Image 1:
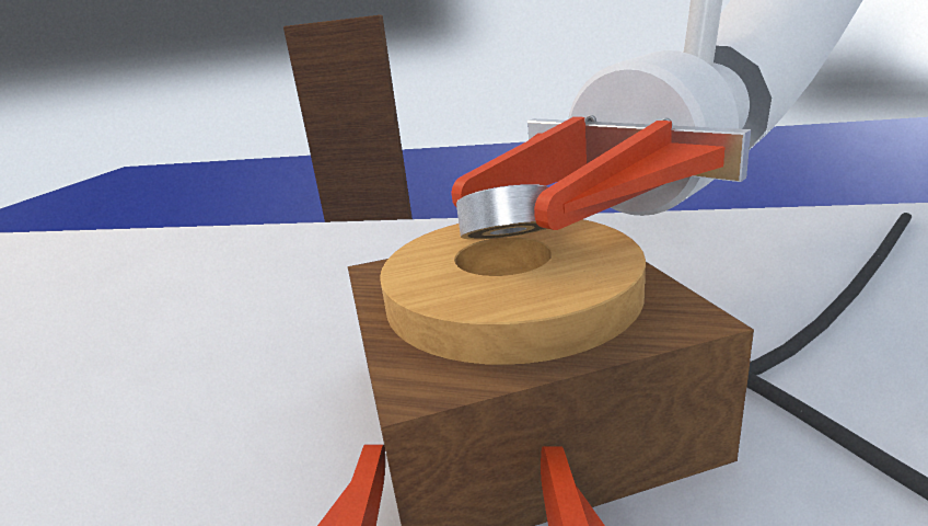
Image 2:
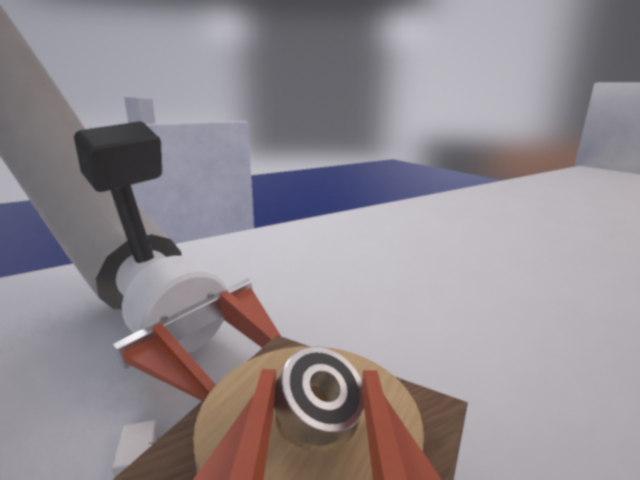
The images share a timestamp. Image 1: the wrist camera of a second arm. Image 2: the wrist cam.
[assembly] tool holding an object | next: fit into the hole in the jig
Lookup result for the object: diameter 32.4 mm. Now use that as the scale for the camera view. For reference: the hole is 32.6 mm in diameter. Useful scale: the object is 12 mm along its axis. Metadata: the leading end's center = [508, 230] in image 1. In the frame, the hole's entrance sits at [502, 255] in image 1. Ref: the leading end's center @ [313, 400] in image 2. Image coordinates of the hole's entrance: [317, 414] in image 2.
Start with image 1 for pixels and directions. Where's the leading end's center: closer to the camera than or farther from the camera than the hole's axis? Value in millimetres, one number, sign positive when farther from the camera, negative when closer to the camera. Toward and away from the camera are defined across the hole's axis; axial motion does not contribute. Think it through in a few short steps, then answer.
Image 1: leading end at [508, 230], hole at [502, 255]
Image 2: leading end at [313, 400], hole at [317, 414]
Let g be the gap along the axis, d the offset away from image 1's camera, and s the offset to the right in image 1
s ≈ 2.4 mm
In image 1 it looks 7.9 mm out along the axis: 0.92 g + 0.39 d = 7.9
In image 2 it looks 4.6 mm out along the axis: 0.71 g - 0.52 d - 0.48 s = 4.6
Solving: g = 8.4 mm, d = 0.4 mm
=> 0.4

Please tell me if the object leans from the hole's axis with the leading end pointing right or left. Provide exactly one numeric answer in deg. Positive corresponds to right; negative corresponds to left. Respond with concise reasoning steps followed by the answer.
Leading end at [508, 230]
10 mm back along its center line: [504, 201]
If it were straight, that would be at [506, 202]
The difference has a component of 1.6 px left
At about 3.01 px/mm, that's 1.6 / 3.01 = 0.5 mm
Its tail end leans asin(0.5 / 10) = 3° that way, so its leading end points right
=> 3

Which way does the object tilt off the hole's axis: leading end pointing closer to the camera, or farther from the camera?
closer
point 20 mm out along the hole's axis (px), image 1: [498, 198]
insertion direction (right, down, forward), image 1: [0.10, 0.91, 0.40]
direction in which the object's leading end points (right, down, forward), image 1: [0.12, 0.99, -0.08]
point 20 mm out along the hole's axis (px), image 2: [317, 372]
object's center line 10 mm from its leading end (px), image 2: [323, 388]
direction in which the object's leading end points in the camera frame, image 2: [-0.37, 0.71, 0.60]
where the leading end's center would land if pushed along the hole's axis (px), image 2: [313, 417]
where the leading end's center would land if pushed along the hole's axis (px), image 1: [509, 254]

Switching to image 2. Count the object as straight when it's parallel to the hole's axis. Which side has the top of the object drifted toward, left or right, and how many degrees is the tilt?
Right, 21°
